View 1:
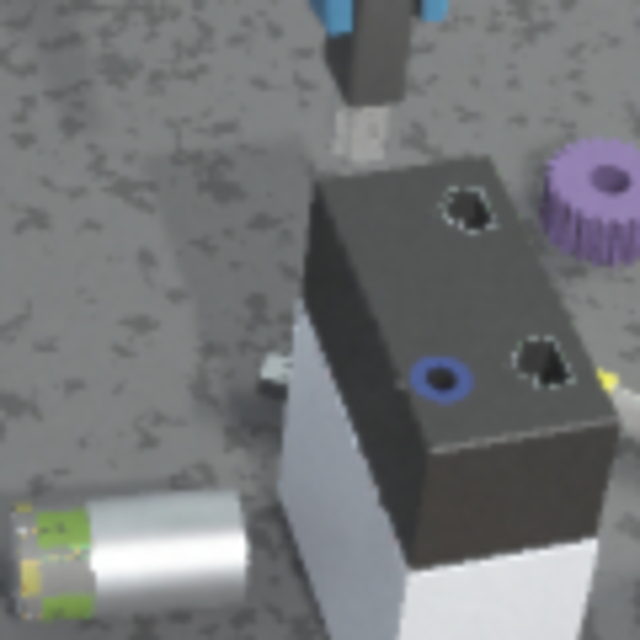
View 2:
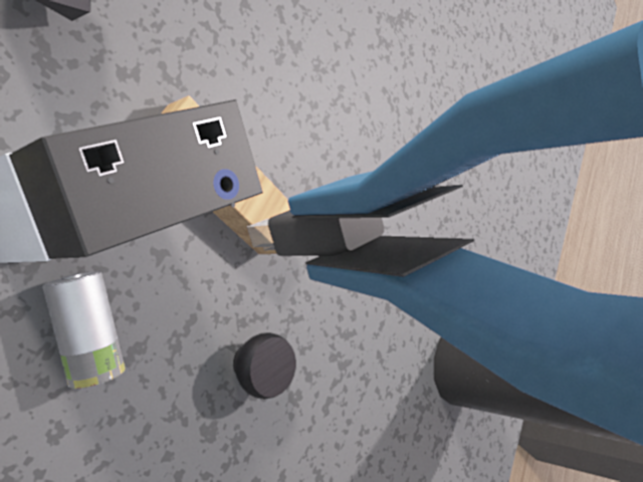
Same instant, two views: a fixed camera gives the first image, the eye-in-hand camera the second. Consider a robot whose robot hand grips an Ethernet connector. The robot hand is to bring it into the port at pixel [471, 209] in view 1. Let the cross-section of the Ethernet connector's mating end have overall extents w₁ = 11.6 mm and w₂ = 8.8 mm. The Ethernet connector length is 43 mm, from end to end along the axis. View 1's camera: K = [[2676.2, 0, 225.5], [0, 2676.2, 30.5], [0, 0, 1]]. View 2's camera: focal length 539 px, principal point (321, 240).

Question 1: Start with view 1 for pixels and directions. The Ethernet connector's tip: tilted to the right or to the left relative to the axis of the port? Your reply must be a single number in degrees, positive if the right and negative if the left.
1
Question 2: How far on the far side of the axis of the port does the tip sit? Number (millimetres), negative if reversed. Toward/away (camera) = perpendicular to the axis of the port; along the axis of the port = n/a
-34
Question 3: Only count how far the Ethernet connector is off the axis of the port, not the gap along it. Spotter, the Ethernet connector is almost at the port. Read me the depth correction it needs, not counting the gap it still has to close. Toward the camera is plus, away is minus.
-34 mm
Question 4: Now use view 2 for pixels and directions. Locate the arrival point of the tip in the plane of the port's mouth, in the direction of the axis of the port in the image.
(189, 237)
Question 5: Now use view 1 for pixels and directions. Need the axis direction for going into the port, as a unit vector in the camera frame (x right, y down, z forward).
[-0.06, 0.77, 0.64]
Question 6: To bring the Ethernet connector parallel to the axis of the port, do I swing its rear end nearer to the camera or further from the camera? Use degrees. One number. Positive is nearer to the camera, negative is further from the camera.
4
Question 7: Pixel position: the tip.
(357, 143)
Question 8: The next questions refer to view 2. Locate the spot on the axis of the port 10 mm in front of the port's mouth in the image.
(114, 150)
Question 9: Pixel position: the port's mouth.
(101, 155)
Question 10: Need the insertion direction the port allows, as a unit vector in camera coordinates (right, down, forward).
[-0.70, 0.04, 0.71]
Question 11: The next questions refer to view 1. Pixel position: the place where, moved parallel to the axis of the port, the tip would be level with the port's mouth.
(337, 307)
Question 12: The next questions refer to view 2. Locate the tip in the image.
(264, 231)
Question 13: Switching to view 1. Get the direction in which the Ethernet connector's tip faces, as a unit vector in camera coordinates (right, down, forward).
[-0.05, 0.81, 0.58]
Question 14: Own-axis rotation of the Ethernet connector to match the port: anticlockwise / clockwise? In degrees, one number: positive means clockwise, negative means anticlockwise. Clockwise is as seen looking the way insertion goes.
0
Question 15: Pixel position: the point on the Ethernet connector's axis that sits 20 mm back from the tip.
(365, 58)
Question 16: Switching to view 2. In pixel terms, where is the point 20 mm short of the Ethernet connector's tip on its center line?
(304, 228)
